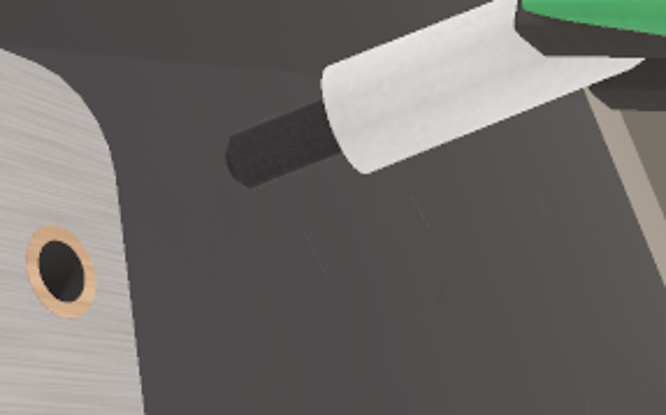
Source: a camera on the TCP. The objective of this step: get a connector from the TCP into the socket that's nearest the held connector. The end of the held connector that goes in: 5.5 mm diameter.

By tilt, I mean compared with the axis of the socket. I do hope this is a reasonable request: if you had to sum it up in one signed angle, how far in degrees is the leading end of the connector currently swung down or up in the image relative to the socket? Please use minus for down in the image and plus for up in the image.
+4°
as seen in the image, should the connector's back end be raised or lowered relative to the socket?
it should be raised.
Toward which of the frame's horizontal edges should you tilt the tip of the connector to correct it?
Toward the bottom edge
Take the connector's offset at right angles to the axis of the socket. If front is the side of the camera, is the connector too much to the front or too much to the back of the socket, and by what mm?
Too much to the back, 2.9 mm.
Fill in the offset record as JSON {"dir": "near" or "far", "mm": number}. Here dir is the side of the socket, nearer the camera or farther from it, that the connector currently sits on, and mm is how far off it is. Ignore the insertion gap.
{"dir": "far", "mm": 2.9}
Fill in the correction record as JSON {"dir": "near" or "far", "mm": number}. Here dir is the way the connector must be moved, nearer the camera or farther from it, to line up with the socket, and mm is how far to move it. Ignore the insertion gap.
{"dir": "near", "mm": 2.9}
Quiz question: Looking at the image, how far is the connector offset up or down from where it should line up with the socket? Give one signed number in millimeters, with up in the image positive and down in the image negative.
+2.1 mm
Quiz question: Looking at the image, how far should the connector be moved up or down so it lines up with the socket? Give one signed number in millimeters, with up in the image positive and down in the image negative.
-2.1 mm
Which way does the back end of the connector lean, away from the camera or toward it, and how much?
Away from the camera, 5 degrees.
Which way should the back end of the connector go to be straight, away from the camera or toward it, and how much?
Toward the camera, 5 degrees.
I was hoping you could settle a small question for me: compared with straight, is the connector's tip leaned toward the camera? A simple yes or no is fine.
Yes
